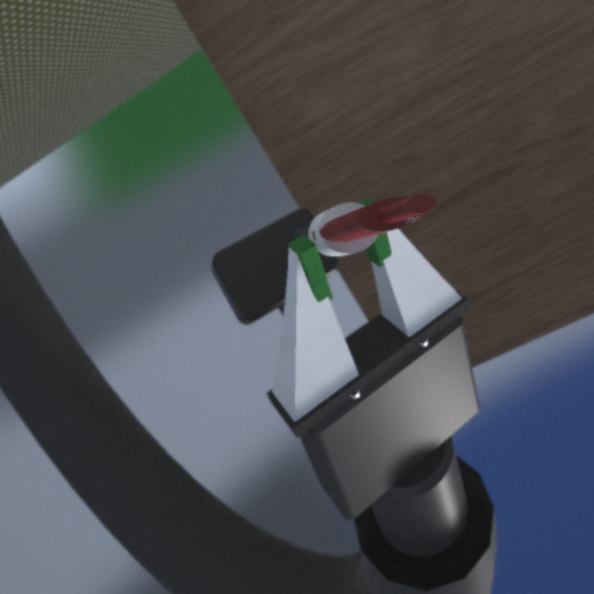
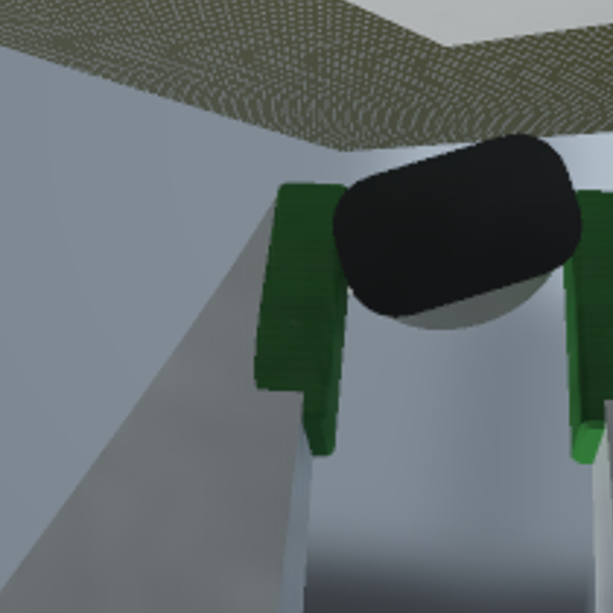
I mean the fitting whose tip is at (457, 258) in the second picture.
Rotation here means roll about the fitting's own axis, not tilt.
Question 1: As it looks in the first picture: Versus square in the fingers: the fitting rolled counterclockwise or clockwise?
Clockwise
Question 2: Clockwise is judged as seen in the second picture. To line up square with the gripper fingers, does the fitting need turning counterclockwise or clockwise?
Clockwise
